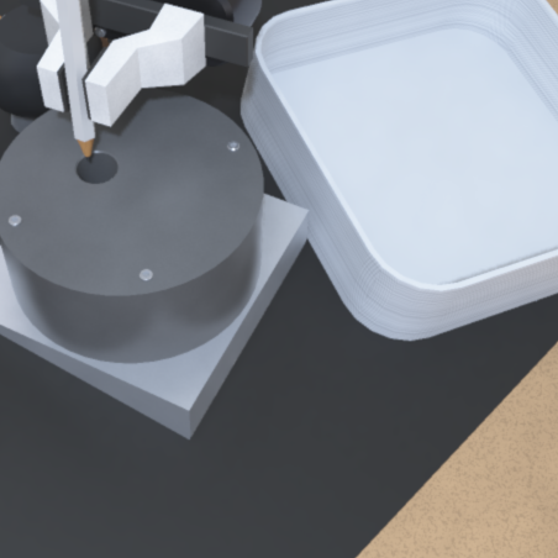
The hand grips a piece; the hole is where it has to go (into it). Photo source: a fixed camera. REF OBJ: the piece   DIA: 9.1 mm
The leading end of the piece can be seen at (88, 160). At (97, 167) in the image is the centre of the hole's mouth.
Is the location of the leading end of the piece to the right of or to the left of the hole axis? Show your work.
Leading end at (88, 160), hole at (97, 167)
Gap along the axis ≈ 1.0 mm
Pushed straight in, it lands at (88, 162)
Its miss has a component of 7.6 px to the left
Scale that way ≈ 2.47 px/mm
Offset = 7.6 / 2.47 = 3.1 mm
Answer: left
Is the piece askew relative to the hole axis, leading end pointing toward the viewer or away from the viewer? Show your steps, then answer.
If it were straight, the piece would be seen about 43° from end-on
It's seen about 45° from end-on
Its back end leans 45 - 43 = 2° away from the viewer, so its leading end points toward the viewer
Answer: toward
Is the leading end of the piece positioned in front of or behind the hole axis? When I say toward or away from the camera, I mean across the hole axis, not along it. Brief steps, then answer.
Leading end at (88, 160), hole at (97, 167)
Gap along the axis ≈ 1.0 mm
Pushed straight in, it lands at (88, 162)
Its miss has a component of 5.7 px away from the viewer
Scale that way ≈ 1.83 px/mm
Offset = 5.7 / 1.83 = 3.1 mm
Answer: behind
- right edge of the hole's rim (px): (117, 163)
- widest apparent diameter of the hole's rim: 41 px
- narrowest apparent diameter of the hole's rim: 31 px
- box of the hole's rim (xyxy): [76, 151, 117, 182]
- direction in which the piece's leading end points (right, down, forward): [0.05, 0.63, 0.77]
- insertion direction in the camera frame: [0.07, 0.60, 0.80]
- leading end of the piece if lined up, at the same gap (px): (96, 165)
